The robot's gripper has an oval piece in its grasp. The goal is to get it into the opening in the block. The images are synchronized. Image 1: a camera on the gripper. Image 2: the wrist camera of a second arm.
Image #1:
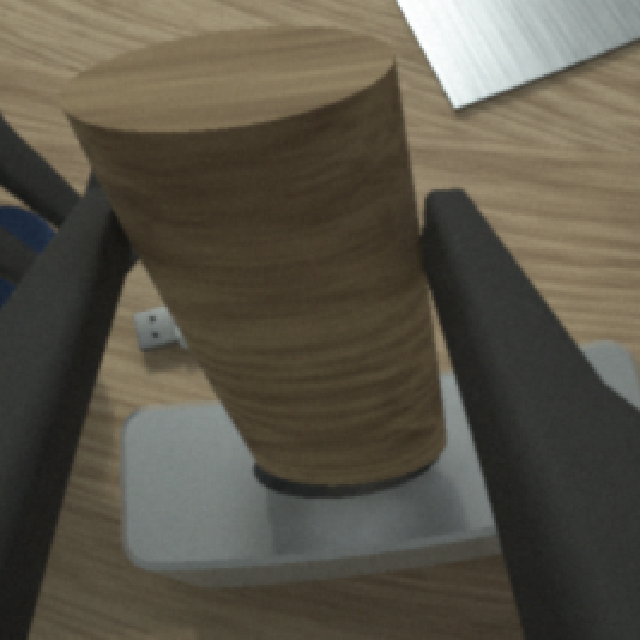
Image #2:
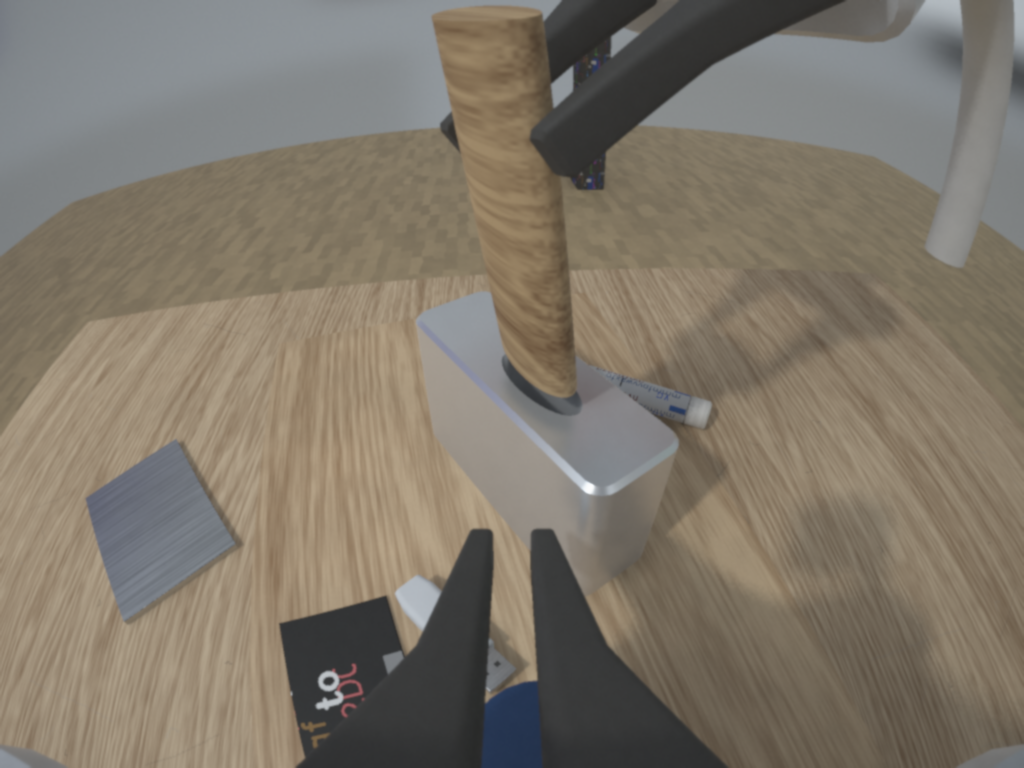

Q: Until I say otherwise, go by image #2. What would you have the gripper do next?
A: Swing the oval piece's top 7 degrees to the right and 10 degrees further from the camera, pivoting on its tip. Twist it 5 degrees anticlockwise, as seen from its top. Shift the oval piece 1.1 mm to the right. Then slide it straight in.
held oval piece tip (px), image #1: [349, 448]
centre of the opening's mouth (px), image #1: [347, 460]
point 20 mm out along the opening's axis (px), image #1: [341, 441]
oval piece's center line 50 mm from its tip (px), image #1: [306, 330]
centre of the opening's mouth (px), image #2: [540, 381]
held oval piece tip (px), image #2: [537, 358]
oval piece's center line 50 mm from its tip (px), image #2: [517, 227]
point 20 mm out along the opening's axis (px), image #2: [541, 332]
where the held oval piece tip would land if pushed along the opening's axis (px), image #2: [536, 380]
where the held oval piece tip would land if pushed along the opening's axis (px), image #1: [351, 457]
